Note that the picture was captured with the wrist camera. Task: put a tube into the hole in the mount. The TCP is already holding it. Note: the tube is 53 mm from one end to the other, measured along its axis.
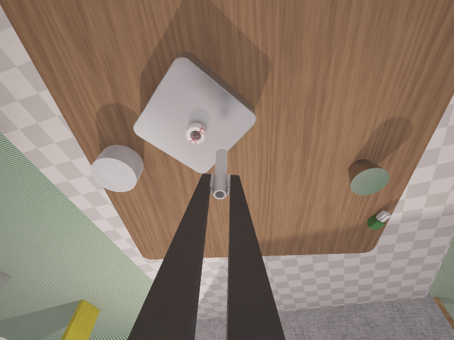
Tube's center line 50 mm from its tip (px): (220, 191)
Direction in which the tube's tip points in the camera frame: [0.01, -0.62, 0.79]
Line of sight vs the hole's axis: 30.8°
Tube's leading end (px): (221, 153)
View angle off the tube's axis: 34.1°
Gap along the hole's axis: 34 mm

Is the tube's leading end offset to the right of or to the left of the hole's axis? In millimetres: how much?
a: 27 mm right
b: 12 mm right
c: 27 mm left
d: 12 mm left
a

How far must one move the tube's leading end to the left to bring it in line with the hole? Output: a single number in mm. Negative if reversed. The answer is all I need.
27

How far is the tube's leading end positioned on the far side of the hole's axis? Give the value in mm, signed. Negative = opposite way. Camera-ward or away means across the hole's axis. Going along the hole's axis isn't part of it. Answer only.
-6

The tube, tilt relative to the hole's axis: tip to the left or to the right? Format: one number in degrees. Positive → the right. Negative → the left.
-0.9

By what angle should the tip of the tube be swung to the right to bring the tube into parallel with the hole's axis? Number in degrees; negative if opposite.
0.9
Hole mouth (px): (195, 135)
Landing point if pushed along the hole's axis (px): (222, 134)
